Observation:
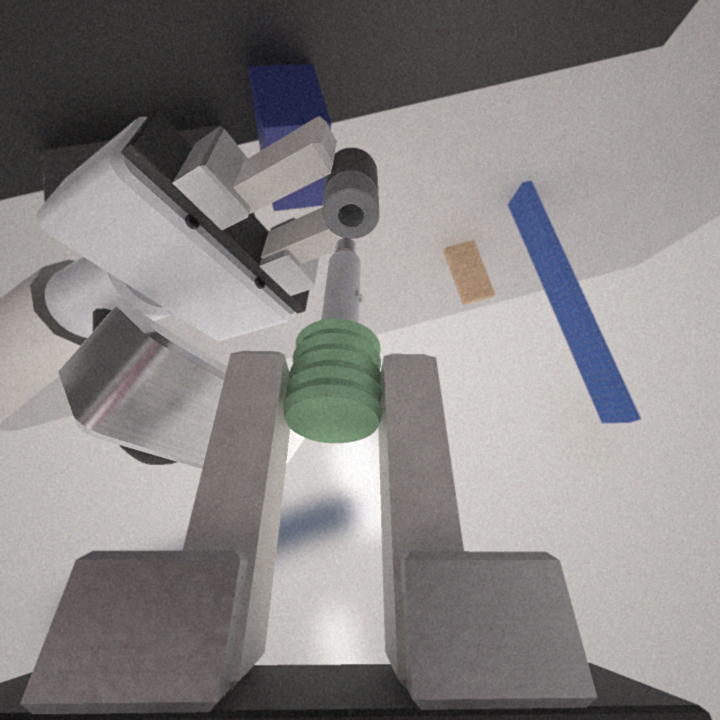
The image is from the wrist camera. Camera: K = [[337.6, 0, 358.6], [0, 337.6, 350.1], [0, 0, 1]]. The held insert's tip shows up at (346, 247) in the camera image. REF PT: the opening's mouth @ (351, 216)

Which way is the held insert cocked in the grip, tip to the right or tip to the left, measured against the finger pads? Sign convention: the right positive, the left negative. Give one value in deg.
1

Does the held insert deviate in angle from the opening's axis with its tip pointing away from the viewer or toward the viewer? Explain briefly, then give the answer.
Tip at (346, 247)
50 mm back along its center line: (335, 383)
If it were straight, that would be at (341, 400)
The difference has a component of 14.5 px toward the viewer
At about 2.04 px/mm, that's 14.5 / 2.04 = 7.1 mm
Its back end leans asin(7.1 / 50) = 8° that way, so its tip points away from the viewer
Answer: Away

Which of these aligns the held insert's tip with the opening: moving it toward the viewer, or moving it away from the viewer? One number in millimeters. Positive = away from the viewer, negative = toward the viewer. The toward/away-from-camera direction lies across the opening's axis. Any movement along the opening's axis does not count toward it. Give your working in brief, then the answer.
Tip at (346, 247), opening at (351, 216)
Gap along the axis ≈ 8.2 mm
Pushed straight in, it lands at (346, 230)
Its miss has a component of 14.0 px away from the viewer
Scale that way ≈ 2.77 px/mm
Offset = 14.0 / 2.77 = 5.1 mm
Answer: -5.1

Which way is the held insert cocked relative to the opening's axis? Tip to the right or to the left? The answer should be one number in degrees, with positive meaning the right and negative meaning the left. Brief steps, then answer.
Tip at (346, 247)
50 mm back along its center line: (335, 383)
If it were straight, that would be at (341, 400)
The difference has a component of 6.0 px to the left
At about 4.69 px/mm, that's 6.0 / 4.69 = 1.3 mm
Its back end leans asin(1.3 / 50) = 1° that way, so its tip points to the right
Answer: 1

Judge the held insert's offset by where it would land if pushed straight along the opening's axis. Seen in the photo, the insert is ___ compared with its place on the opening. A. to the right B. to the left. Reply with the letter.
B

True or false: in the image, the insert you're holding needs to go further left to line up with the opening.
False
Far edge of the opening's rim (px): (350, 227)
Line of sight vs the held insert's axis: 32 degrees
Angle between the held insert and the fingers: 8 degrees
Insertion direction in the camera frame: [0.00, -0.84, 0.54]
